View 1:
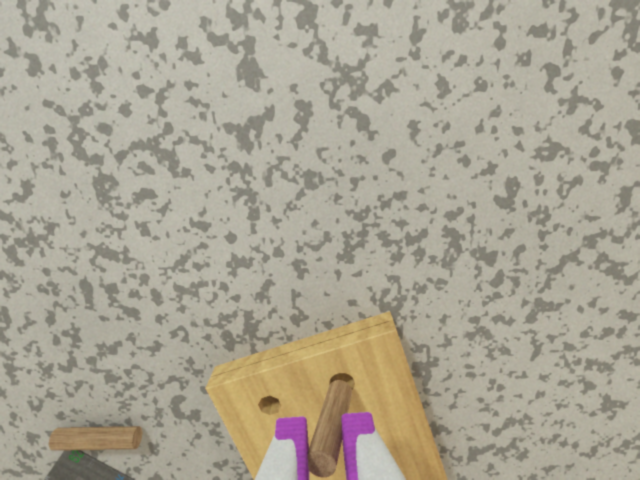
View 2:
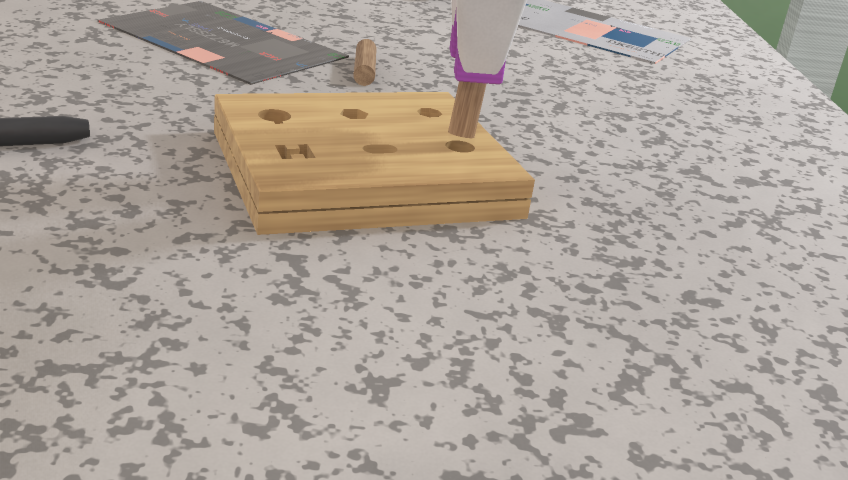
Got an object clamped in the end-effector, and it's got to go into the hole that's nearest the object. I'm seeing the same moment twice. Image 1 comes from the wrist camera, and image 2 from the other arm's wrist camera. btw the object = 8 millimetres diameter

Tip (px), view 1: (340, 391)
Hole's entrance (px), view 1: (341, 383)
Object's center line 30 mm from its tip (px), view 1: (322, 458)
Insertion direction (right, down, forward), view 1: [0.01, -0.29, 0.96]
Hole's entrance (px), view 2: (460, 146)
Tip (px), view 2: (461, 134)
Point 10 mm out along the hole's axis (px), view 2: (464, 114)
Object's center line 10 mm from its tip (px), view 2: (468, 101)
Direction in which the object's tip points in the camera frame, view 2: [-0.20, 0.94, 0.28]
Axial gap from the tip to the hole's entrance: 3.5 mm
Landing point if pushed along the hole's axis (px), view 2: (459, 145)
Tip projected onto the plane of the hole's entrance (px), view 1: (339, 384)
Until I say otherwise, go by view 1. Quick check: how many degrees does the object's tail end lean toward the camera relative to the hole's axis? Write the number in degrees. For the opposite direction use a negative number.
6
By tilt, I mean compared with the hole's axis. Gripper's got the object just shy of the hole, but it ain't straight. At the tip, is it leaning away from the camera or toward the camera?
Away
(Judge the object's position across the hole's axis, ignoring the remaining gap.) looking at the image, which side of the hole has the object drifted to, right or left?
left
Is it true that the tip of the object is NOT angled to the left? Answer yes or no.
yes
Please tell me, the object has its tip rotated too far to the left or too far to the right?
Too far to the right.
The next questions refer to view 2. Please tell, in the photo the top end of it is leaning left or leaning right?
right
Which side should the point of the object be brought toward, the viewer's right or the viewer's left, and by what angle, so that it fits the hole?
The viewer's right, 4°
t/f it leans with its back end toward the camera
false
